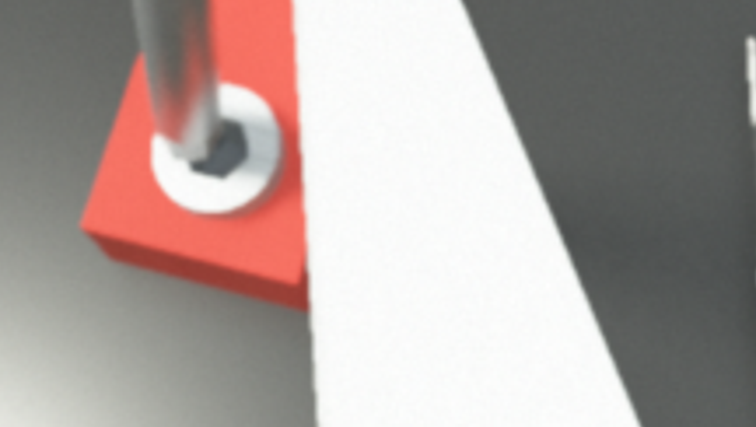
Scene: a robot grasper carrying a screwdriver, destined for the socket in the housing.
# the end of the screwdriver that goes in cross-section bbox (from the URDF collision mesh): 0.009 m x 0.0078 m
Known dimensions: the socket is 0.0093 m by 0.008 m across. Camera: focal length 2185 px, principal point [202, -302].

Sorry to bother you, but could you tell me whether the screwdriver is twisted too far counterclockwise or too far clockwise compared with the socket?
Counterclockwise
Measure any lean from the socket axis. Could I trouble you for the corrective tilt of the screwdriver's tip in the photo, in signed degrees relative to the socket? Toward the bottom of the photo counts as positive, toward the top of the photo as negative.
+5°
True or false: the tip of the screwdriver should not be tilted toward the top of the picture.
True
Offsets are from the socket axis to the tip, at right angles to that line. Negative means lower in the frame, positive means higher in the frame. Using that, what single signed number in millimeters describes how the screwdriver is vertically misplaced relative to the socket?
+1.7 mm
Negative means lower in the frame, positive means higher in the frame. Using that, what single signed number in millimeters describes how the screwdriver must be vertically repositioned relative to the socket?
-1.7 mm
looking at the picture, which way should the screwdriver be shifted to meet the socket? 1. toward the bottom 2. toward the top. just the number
1
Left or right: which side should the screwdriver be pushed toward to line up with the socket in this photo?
right
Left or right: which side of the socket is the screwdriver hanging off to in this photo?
left
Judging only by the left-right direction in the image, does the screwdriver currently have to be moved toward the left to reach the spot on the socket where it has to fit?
No
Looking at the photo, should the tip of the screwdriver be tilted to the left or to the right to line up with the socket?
To the right.
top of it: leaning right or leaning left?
right
